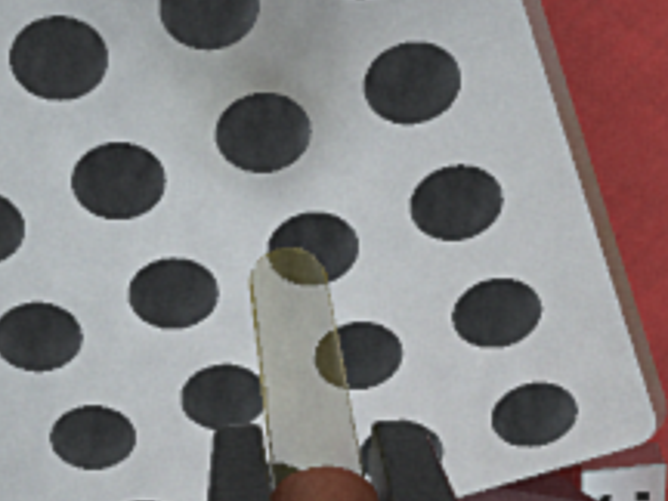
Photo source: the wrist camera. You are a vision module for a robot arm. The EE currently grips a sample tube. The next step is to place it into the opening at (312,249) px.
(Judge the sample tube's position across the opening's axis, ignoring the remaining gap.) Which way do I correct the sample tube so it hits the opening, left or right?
right
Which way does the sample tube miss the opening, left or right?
left
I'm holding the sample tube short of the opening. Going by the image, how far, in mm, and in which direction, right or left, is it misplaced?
3.2 mm, left
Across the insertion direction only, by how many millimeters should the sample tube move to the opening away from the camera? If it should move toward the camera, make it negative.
+5.0 mm
